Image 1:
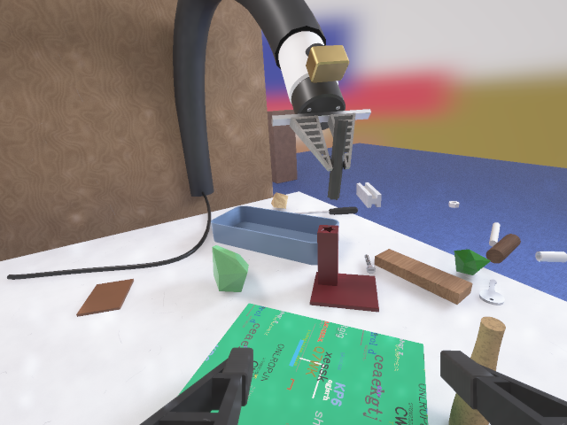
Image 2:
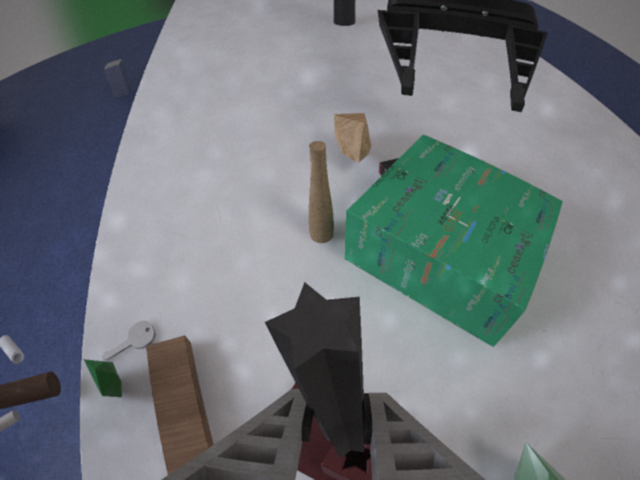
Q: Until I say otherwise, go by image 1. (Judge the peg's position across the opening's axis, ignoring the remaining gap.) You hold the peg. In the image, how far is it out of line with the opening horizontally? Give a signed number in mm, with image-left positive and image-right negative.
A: -5.7 mm

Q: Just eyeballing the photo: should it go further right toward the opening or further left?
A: It should go further left.

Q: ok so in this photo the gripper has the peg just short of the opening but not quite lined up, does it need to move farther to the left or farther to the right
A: farther to the left

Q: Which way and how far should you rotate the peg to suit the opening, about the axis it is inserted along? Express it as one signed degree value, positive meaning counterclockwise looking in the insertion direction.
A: -24.9°

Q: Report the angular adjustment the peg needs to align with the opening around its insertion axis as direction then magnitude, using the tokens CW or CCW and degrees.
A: CW 24.9

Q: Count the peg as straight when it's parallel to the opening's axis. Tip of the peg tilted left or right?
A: Left
